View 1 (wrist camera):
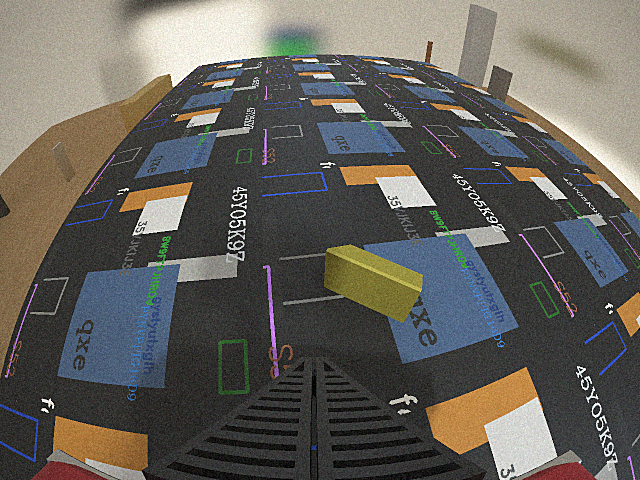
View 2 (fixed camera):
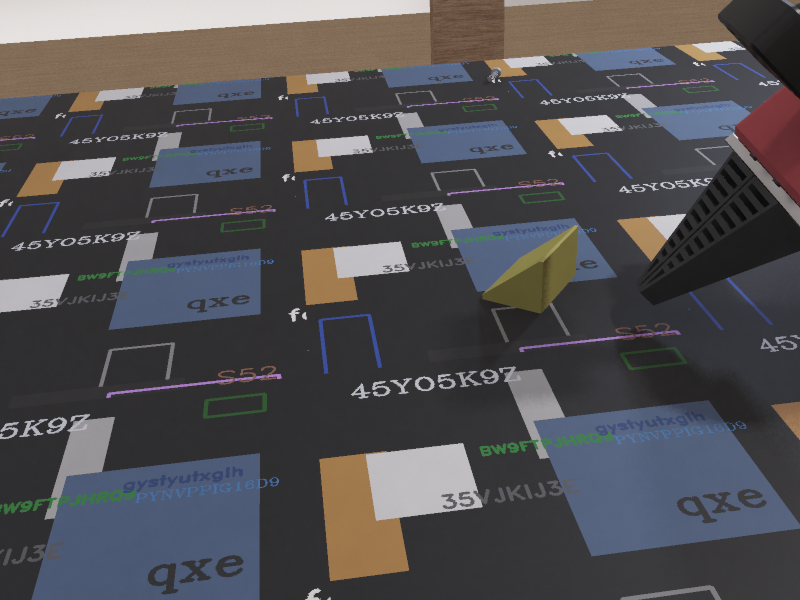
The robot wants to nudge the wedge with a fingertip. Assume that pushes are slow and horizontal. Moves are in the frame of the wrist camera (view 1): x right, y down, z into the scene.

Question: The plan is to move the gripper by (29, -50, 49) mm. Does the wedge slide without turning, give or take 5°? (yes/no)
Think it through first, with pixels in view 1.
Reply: The push goes from (314, 367) to (364, 249).
In view 1, it goes mostly up.
The center of mass is at (375, 277).
The push's line passes left of the center of mass.
Pushing up, left of the center of mass, turns it clockwise.
Answer: no
